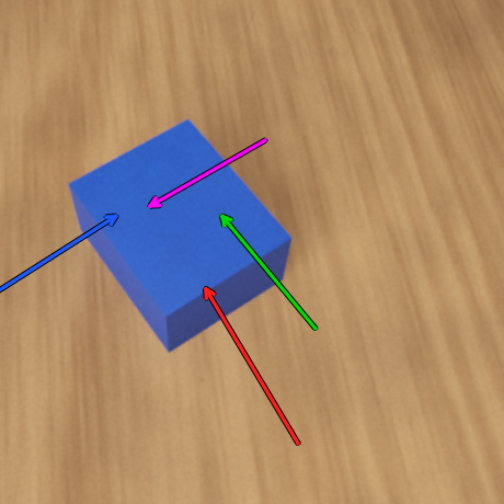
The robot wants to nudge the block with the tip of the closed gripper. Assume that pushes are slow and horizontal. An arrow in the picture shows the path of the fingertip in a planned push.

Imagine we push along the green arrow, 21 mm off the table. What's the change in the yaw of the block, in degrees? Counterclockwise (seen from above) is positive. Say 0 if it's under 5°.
19
